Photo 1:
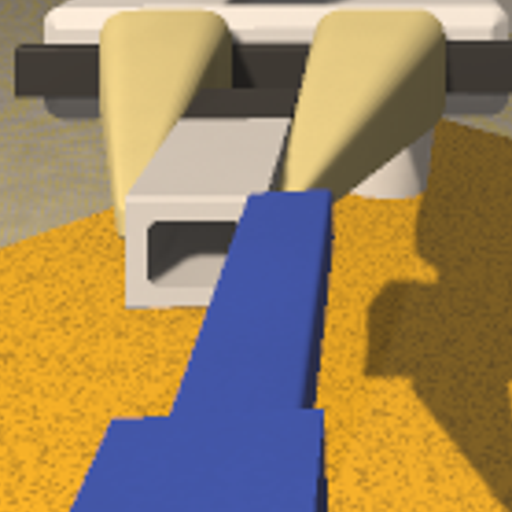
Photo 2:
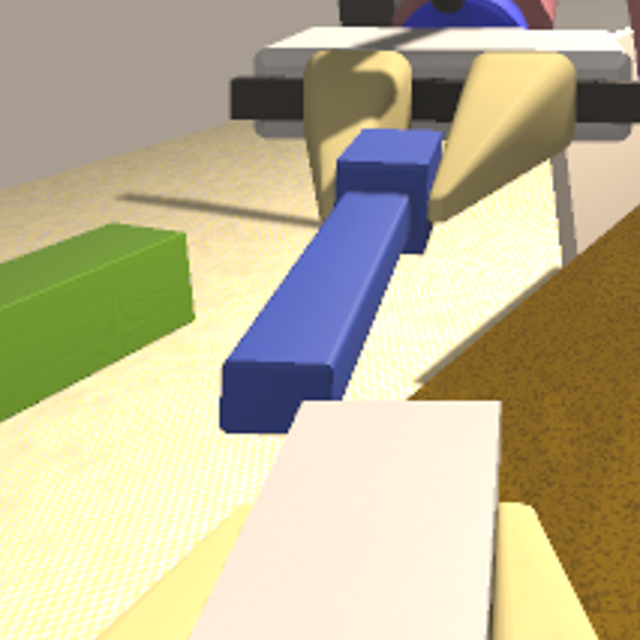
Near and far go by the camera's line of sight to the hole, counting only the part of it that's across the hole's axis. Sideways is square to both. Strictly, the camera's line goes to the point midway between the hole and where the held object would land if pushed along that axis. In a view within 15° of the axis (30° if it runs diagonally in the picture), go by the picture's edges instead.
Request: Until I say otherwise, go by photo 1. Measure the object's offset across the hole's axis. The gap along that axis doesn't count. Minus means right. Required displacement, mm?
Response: 11 mm
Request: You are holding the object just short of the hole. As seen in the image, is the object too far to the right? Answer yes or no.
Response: Yes
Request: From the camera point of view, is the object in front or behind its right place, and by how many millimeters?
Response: In front, 10 mm
